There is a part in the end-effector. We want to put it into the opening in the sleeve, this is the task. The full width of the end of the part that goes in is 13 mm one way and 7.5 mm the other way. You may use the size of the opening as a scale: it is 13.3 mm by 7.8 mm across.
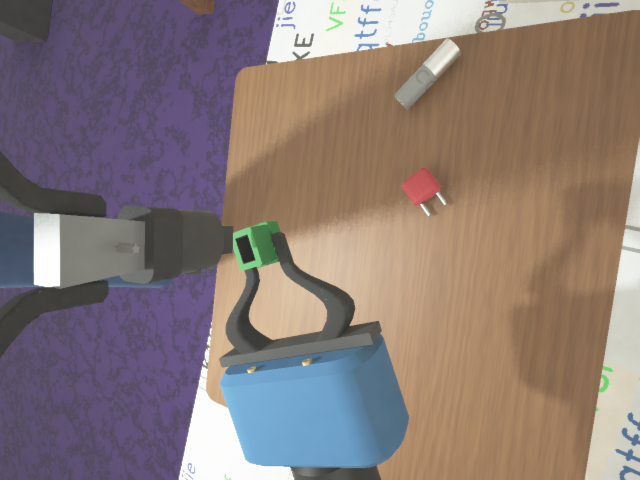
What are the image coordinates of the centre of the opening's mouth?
[245, 249]

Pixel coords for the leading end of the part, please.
[226, 239]

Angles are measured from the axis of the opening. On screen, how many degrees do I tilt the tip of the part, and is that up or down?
5°, up

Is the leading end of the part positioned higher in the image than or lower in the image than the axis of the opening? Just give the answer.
higher

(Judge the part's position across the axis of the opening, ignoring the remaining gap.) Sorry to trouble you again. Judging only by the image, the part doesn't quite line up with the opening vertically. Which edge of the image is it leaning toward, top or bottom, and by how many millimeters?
Top, 7 mm

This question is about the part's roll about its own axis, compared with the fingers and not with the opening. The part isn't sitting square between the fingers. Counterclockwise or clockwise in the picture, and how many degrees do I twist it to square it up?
Counterclockwise, 5°

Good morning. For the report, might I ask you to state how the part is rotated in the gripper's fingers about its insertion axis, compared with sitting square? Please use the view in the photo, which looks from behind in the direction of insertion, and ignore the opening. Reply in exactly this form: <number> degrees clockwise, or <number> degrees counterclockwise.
5 degrees clockwise

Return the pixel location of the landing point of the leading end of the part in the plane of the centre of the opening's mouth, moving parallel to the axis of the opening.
[240, 236]

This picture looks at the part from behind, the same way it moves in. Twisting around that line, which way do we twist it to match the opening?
Counterclockwise.

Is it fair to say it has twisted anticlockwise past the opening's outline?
No

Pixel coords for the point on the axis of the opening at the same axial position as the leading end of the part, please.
[232, 252]

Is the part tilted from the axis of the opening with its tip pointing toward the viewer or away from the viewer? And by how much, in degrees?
away, 4 degrees

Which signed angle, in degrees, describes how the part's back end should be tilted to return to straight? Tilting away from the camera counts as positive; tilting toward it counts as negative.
+4°

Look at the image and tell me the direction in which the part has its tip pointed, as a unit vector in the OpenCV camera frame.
[0.36, -0.04, 0.93]

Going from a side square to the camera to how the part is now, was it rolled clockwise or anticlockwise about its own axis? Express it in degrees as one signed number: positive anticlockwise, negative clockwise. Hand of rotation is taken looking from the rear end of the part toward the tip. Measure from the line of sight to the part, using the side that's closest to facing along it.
-7

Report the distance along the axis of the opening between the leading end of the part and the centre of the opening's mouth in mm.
10 mm

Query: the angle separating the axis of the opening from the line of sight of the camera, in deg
38 degrees

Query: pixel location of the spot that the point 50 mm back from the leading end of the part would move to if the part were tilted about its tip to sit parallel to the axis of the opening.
[133, 258]
